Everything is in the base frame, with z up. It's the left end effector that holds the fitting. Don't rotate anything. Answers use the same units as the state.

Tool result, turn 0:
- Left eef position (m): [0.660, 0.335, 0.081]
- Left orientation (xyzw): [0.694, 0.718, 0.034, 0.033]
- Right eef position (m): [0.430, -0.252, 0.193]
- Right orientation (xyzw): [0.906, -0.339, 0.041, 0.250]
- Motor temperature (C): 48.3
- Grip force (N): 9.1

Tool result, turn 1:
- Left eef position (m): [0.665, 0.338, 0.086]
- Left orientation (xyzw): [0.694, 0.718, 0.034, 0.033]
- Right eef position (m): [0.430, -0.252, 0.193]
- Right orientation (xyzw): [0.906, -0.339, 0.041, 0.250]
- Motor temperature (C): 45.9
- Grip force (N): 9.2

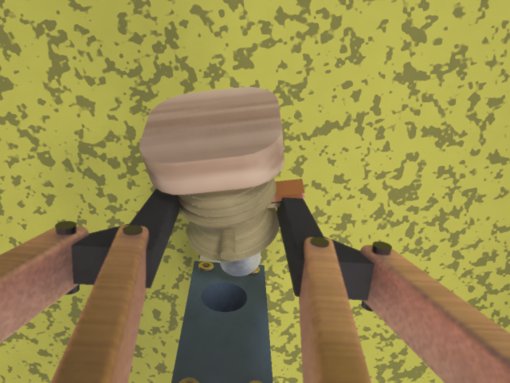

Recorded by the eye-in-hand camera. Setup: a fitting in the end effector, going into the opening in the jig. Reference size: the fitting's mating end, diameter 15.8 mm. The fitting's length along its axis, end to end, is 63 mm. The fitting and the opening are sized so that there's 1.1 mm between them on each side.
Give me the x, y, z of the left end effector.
[0.665, 0.338, 0.086]
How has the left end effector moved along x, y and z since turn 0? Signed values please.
[0.005, 0.003, 0.005]
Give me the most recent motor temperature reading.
45.9 C
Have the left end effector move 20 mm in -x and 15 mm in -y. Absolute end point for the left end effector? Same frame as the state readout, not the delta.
[0.645, 0.323, 0.086]
